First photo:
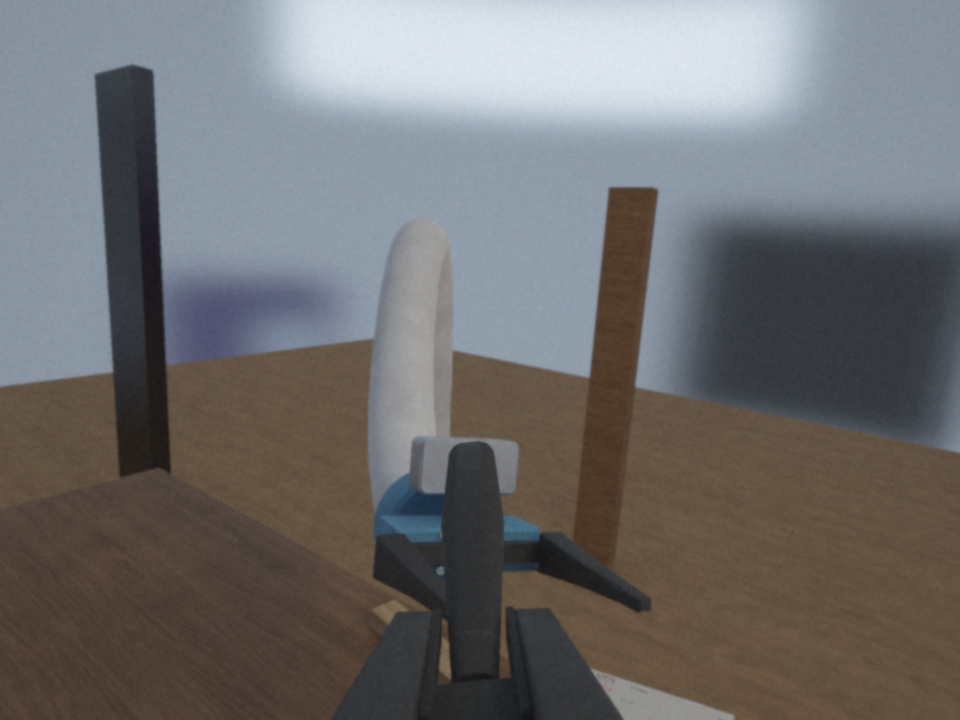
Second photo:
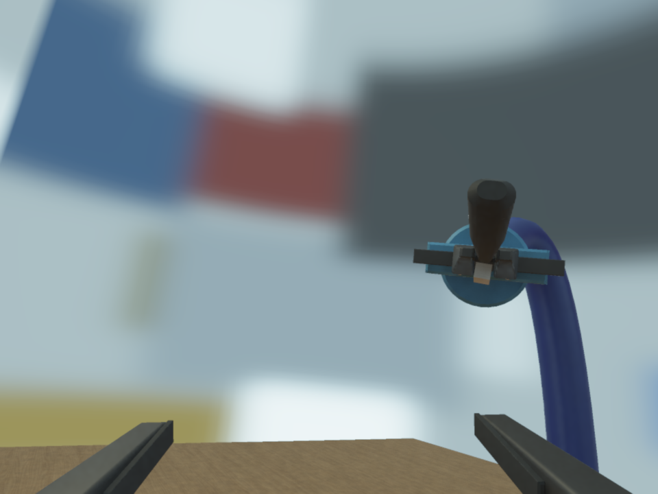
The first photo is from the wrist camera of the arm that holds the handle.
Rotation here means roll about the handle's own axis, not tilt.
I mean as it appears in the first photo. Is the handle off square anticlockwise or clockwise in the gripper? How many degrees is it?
5 degrees anticlockwise
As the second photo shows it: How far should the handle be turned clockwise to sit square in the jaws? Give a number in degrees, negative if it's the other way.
-5
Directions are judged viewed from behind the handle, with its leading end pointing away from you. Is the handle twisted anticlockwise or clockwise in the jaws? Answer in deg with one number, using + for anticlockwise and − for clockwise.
+5
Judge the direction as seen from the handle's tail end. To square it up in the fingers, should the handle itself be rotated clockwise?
yes
